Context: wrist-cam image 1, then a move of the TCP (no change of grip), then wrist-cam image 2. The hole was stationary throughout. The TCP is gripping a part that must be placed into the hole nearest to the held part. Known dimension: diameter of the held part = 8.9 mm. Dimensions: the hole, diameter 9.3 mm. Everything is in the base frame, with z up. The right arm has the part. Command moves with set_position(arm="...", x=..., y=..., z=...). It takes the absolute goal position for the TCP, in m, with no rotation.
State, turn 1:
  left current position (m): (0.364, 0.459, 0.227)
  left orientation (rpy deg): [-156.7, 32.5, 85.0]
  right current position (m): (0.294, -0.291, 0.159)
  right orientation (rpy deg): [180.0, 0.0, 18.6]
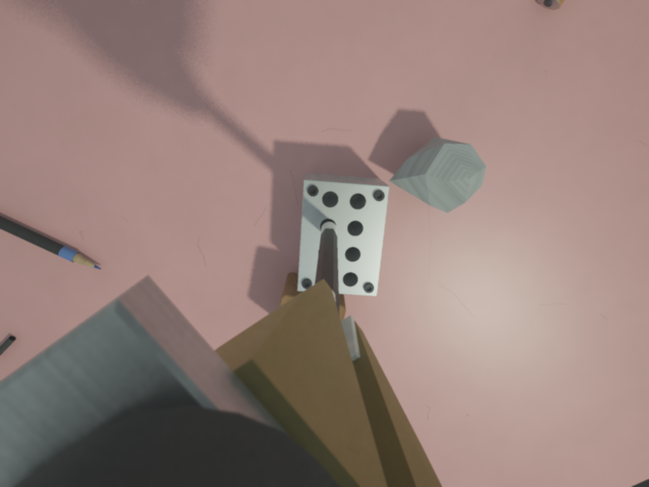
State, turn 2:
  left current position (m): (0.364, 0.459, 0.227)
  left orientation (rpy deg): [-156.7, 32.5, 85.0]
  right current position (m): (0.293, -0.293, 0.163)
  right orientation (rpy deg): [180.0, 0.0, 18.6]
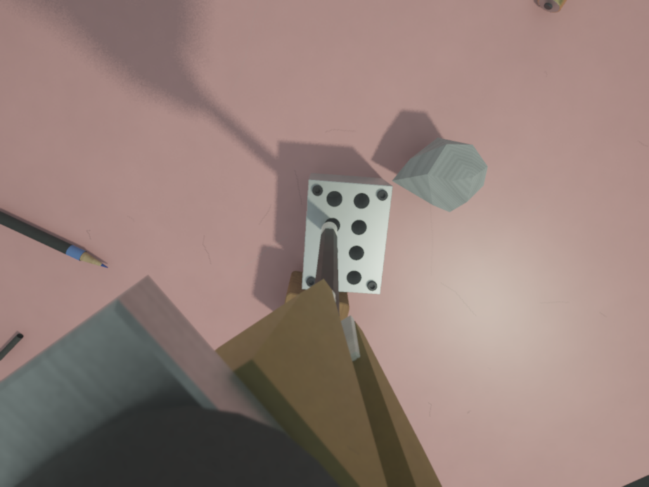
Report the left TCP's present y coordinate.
0.459 m
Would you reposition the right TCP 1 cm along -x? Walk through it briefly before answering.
Now at (0.293, -0.293, 0.163)
Move by (-0.010, 0.000, 0.000)
x: 0.293 - 0.010 = 0.283
y: -0.293 + 0.000 = -0.293
z: 0.163 + 0.000 = 0.163
Answer: set_position(arm="right", x=0.283, y=-0.293, z=0.163)
